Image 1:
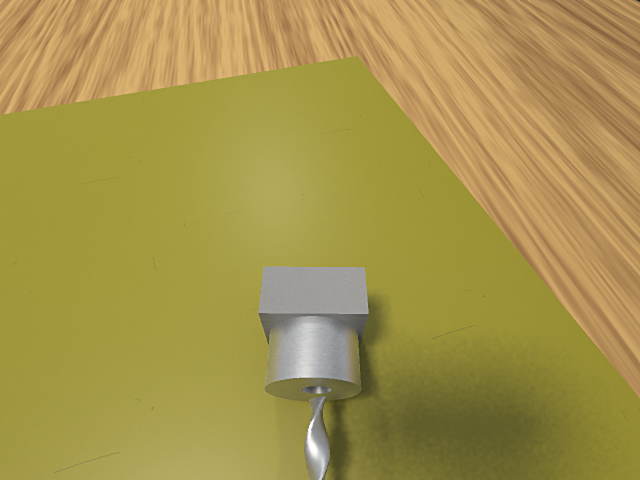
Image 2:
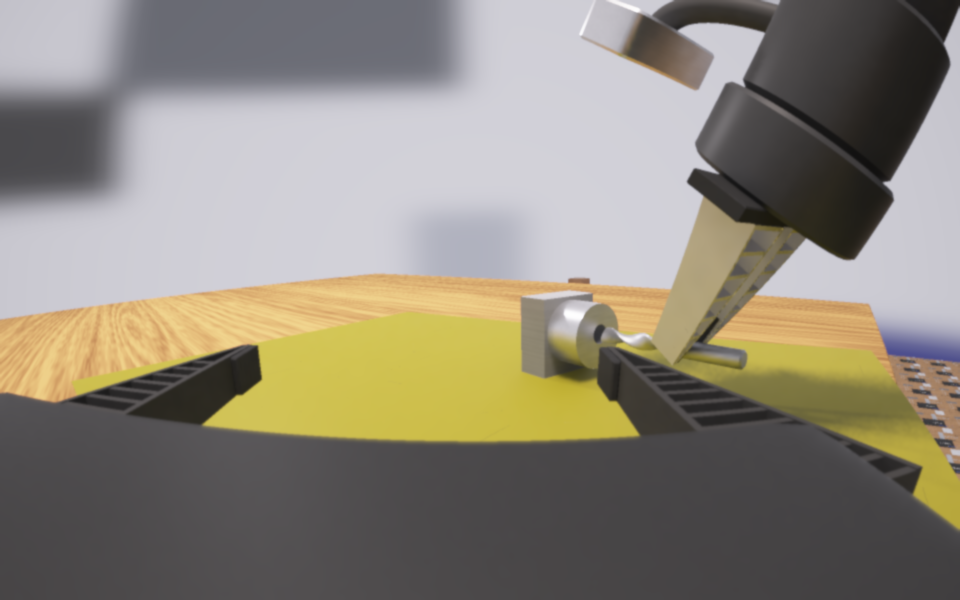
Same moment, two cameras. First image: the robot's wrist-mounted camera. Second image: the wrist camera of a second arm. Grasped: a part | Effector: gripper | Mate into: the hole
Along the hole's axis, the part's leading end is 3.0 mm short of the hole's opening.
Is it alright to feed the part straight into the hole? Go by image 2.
Yes. It's lined up and straight, so push it straight in.
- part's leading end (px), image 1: (317,398)
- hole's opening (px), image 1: (316,390)
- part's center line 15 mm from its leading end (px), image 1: (317,447)
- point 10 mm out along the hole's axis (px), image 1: (316,420)
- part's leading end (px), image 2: (604,334)
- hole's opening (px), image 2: (600,334)
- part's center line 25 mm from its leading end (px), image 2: (642,341)
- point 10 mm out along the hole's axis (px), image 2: (614,336)
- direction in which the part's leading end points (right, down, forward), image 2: [-0.57, -0.09, 0.82]
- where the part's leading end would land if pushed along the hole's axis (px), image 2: (600,333)
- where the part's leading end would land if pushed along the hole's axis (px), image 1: (317,389)
